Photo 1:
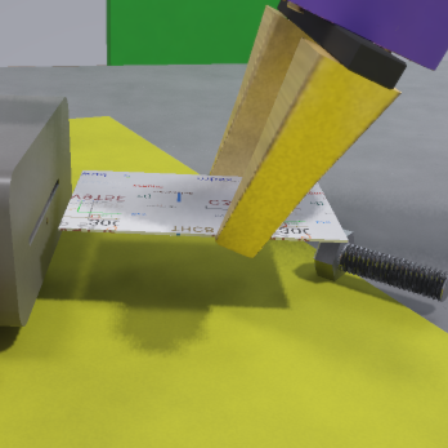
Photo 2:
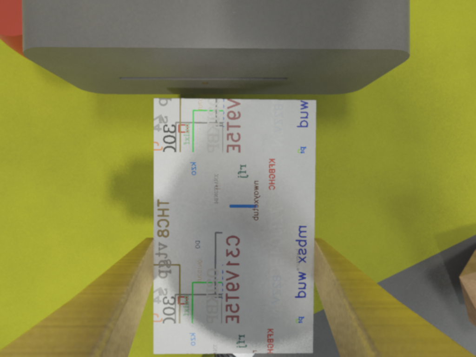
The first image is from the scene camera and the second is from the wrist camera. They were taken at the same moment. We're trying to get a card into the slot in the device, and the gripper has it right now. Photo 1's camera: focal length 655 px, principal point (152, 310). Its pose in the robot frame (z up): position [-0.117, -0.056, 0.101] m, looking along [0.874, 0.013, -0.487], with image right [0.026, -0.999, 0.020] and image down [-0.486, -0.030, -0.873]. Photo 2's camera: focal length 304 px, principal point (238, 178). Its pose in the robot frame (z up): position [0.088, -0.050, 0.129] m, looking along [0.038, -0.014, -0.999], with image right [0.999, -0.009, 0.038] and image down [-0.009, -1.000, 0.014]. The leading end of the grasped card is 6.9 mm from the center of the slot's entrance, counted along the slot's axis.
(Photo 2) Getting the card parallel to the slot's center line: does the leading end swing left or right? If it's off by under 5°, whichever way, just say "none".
none
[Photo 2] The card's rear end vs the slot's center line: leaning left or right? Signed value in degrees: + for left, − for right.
1
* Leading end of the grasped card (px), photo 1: (71, 197)
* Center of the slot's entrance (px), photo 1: (45, 208)
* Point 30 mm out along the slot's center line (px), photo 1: (139, 210)
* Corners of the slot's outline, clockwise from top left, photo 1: (58, 178), (58, 184), (29, 245), (29, 238)
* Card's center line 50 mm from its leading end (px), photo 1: (221, 203)
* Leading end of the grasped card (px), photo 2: (235, 99)
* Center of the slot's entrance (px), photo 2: (204, 78)
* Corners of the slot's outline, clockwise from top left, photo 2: (120, 77), (285, 77), (284, 79), (122, 79)
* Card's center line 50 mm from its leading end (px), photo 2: (234, 247)
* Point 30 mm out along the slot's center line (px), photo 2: (205, 168)
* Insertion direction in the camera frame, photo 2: [-0.01, -1.00, -0.01]
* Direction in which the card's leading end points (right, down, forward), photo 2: [0.01, -1.00, -0.02]
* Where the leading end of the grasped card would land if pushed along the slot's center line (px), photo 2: (235, 78)
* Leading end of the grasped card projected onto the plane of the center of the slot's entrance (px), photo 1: (50, 196)
